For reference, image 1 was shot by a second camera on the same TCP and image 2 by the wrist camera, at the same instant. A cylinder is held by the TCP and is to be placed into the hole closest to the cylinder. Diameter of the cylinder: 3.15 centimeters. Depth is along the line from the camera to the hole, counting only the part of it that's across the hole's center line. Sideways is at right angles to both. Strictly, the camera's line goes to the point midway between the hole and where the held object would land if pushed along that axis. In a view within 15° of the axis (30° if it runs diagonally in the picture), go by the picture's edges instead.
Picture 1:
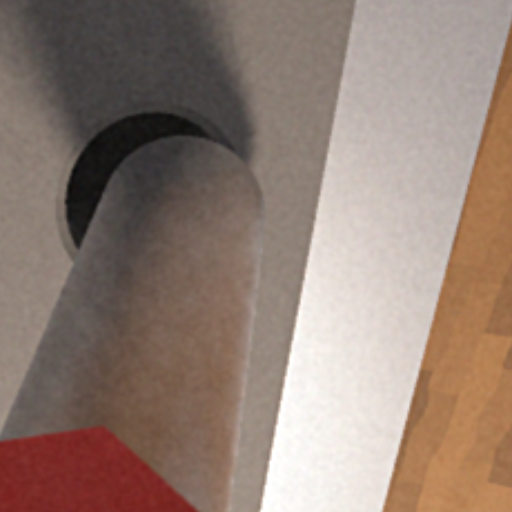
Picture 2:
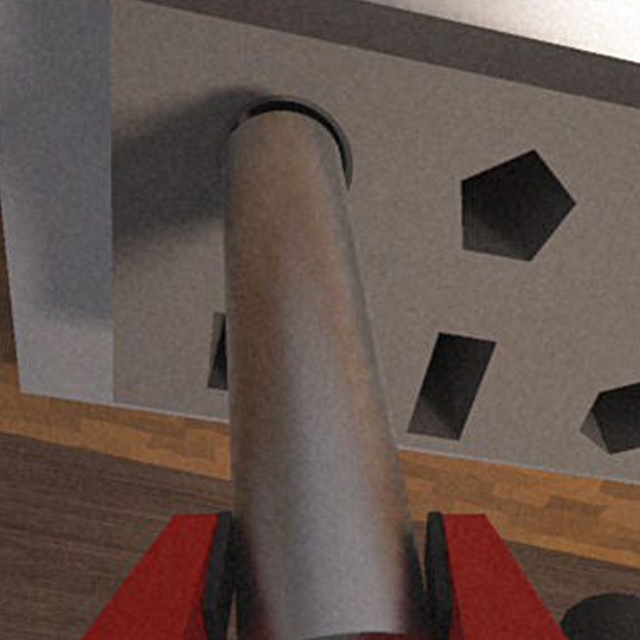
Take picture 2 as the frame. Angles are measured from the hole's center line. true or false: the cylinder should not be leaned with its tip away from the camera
false

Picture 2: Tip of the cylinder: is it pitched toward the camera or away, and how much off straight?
Toward, 12°

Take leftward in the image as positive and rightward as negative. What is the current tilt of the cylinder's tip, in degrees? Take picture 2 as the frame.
11°

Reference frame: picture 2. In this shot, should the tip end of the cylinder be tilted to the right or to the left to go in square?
It should be tilted to the right.

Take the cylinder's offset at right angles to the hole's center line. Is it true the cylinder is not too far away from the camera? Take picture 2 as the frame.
Yes

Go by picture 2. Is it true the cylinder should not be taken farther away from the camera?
No

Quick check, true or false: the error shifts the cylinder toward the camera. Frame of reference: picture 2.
True

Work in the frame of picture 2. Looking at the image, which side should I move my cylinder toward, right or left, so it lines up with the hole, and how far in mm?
Right, 1.3 mm

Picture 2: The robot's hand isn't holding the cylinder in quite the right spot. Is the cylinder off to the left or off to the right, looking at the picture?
It's off to the left.

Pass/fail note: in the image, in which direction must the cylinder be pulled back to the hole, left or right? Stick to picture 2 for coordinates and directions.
Right
